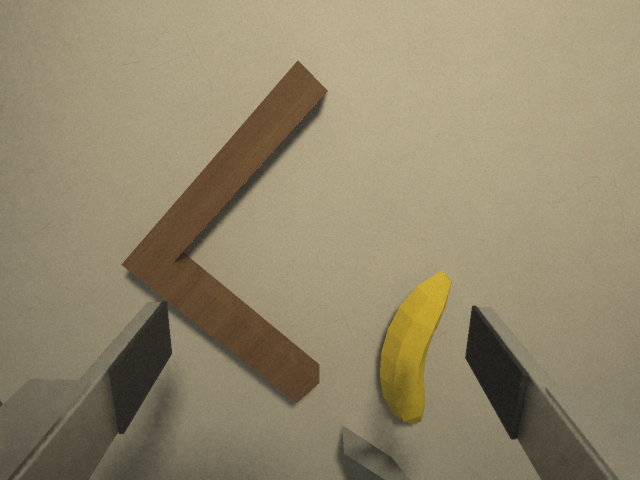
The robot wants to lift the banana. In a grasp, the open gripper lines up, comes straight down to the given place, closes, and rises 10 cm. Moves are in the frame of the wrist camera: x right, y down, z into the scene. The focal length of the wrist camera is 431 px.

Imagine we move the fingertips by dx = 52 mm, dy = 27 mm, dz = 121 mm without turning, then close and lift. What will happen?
It's held firmly, and lifts cleanly.
